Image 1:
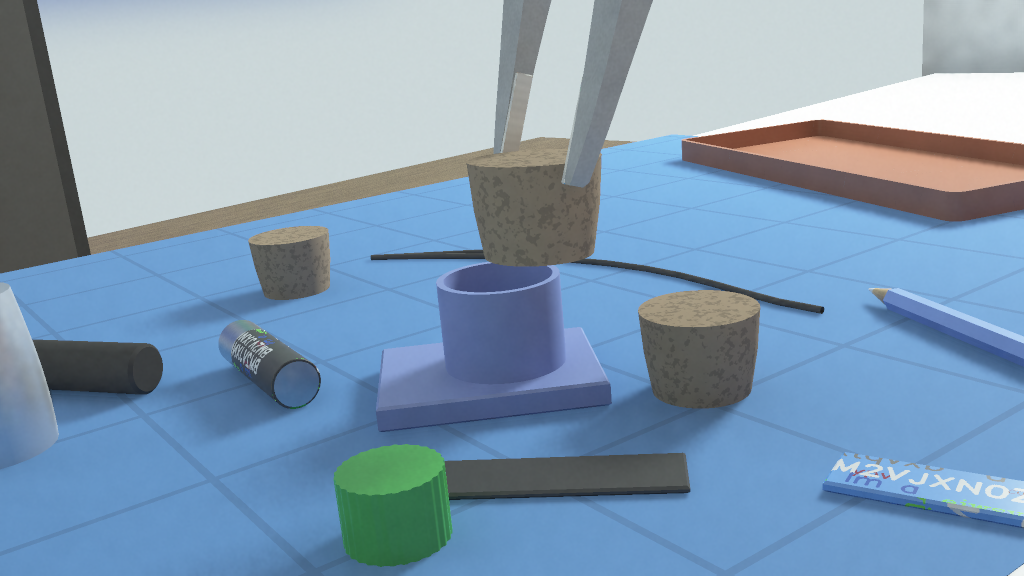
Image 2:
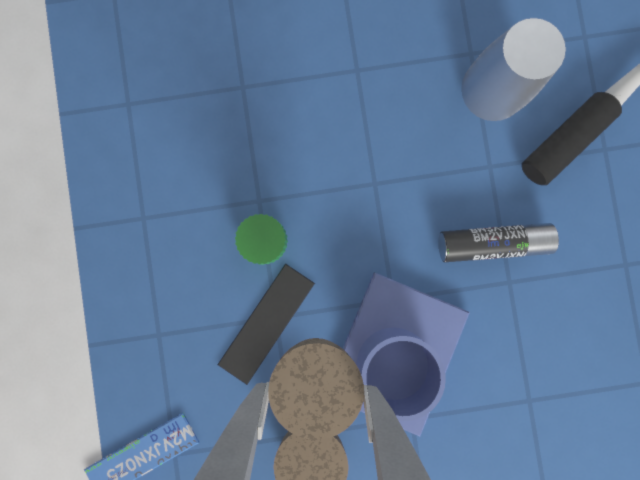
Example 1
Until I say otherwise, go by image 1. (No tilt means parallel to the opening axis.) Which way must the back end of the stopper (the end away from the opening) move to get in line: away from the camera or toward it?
Toward it
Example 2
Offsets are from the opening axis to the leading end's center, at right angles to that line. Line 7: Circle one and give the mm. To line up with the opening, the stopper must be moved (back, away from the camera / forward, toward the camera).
Back, away from the camera, 34 mm
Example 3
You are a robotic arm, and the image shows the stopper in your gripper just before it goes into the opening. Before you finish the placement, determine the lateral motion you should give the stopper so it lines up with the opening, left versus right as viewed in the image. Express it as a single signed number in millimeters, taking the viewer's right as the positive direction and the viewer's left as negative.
-11 mm
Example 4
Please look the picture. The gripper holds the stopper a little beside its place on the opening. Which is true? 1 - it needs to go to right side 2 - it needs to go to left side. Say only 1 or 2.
2
